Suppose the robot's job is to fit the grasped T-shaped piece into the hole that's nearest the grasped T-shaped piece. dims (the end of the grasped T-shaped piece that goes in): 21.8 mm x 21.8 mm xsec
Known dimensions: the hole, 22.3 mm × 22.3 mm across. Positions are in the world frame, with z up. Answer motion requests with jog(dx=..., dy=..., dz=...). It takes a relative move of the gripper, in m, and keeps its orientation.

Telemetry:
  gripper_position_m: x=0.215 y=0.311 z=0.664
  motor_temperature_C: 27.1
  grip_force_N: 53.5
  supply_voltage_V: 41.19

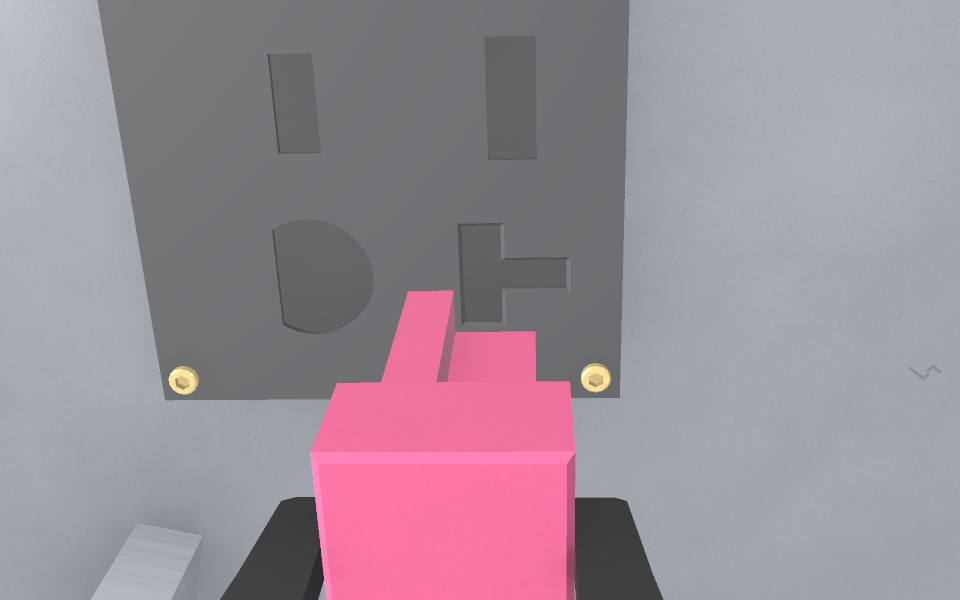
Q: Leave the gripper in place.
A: jog(dx=0.000, dy=0.000, dz=0.000)

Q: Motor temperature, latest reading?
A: 27.1 C
